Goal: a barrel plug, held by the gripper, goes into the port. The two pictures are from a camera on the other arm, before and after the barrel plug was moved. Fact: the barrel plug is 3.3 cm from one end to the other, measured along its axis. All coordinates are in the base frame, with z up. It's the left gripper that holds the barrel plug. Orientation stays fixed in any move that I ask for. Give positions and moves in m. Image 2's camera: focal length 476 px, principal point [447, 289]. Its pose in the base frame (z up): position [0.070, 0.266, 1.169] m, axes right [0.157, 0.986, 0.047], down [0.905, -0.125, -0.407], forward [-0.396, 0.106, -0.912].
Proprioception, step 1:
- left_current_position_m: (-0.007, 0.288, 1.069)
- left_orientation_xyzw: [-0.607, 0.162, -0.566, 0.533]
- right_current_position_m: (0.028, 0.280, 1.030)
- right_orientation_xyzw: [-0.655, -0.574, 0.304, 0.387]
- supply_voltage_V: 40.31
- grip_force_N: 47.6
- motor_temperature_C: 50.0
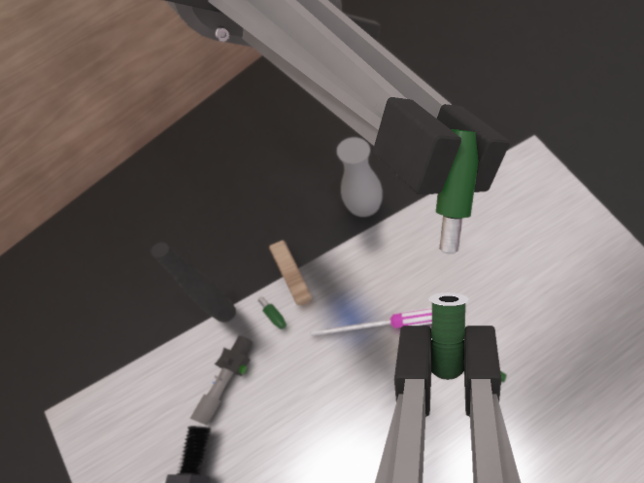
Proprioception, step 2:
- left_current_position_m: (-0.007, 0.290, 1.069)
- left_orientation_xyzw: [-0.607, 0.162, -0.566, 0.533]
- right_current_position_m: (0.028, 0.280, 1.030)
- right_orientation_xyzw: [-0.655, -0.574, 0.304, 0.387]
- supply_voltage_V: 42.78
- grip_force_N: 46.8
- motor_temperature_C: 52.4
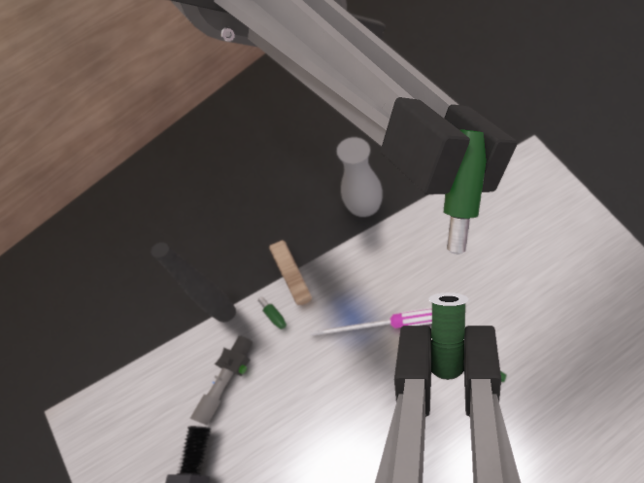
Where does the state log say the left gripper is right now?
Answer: (-0.007, 0.290, 1.069)
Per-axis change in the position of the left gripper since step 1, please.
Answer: (0.000, 0.002, 0.000)
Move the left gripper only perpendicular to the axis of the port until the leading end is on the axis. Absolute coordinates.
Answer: (-0.007, 0.288, 1.069)
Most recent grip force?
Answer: 46.8 N
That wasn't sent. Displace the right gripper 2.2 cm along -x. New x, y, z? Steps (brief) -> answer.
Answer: Now at (0.028, 0.280, 1.030)
Move by (-0.022, 0.000, 0.000)
x: 0.028 - 0.022 = 0.006
y: 0.280 + 0.000 = 0.280
z: 1.030 + 0.000 = 1.030
=> (0.006, 0.280, 1.030)
